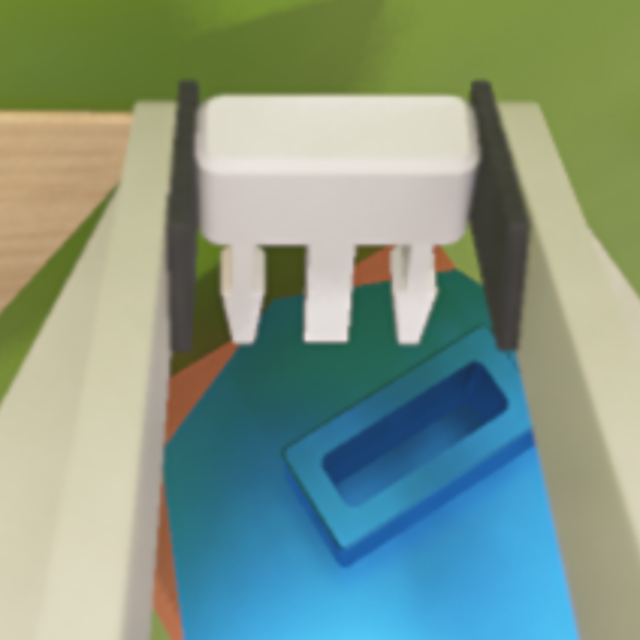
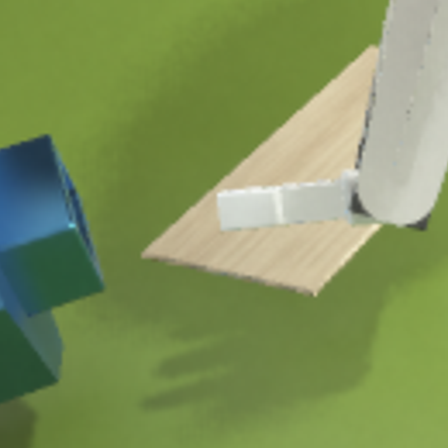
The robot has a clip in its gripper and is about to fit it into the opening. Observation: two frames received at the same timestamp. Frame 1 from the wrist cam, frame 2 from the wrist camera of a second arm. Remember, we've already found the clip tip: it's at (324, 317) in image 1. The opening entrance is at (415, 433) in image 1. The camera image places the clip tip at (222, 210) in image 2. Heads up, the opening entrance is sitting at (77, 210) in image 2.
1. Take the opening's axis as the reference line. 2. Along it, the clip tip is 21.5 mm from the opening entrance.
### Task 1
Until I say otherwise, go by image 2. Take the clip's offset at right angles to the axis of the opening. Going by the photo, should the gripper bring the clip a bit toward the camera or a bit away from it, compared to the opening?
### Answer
A bit toward the camera, 10.8 mm.
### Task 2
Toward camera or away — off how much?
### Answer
10.8 mm away from the camera.
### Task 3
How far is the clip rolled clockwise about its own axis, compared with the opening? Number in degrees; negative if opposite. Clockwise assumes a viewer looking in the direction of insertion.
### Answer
+31
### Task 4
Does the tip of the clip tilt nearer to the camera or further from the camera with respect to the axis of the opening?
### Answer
further
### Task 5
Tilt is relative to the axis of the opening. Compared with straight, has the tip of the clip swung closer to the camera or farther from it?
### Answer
farther
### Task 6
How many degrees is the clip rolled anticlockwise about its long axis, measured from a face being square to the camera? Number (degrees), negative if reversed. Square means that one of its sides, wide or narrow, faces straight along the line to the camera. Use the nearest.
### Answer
+2
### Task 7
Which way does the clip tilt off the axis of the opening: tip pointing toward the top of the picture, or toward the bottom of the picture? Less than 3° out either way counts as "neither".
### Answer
up
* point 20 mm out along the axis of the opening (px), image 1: (421, 389)
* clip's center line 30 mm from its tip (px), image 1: (335, 159)
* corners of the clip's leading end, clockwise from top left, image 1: (233, 292), (414, 292), (418, 343), (232, 343)
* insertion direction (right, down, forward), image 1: [0.06, 0.46, 0.89]
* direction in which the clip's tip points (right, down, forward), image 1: [0.00, 0.65, 0.76]
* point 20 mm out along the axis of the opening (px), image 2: (195, 171)
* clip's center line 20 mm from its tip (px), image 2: (336, 199)
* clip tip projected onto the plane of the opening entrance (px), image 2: (100, 251)
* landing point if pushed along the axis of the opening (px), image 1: (328, 370)
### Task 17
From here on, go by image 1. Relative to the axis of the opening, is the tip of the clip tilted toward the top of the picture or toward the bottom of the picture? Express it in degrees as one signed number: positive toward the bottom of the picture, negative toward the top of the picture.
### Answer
+13
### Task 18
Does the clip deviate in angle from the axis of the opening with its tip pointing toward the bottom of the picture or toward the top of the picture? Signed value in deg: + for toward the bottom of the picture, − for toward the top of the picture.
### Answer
+13
